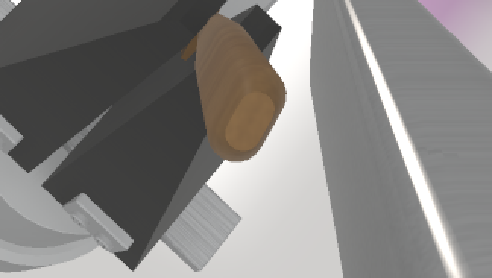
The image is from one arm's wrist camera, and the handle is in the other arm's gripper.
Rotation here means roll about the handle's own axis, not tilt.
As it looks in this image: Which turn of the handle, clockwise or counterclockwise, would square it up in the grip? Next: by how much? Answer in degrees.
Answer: 14 degrees clockwise
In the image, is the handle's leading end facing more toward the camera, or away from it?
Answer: toward
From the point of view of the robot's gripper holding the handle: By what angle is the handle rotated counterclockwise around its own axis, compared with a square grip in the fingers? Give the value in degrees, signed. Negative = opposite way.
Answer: -14
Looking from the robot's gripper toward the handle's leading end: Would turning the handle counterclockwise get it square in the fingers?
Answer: yes
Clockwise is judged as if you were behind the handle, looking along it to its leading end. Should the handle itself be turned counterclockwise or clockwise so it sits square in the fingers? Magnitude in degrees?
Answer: 14 degrees counterclockwise
